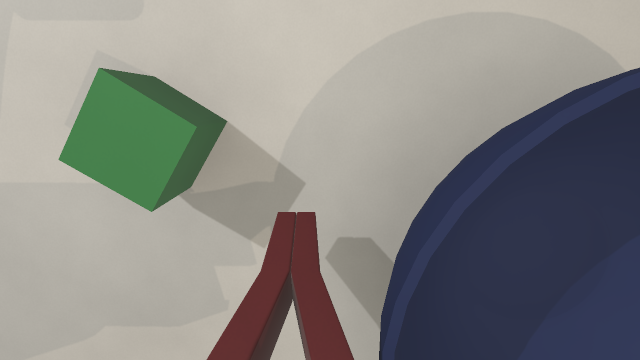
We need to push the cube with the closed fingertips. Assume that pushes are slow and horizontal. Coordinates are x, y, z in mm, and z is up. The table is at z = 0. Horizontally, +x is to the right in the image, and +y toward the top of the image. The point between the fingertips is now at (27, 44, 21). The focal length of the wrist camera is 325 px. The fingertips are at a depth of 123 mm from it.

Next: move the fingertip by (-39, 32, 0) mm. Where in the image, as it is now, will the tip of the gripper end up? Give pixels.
(188, 143)

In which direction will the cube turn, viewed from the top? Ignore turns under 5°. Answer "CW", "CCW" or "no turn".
CCW
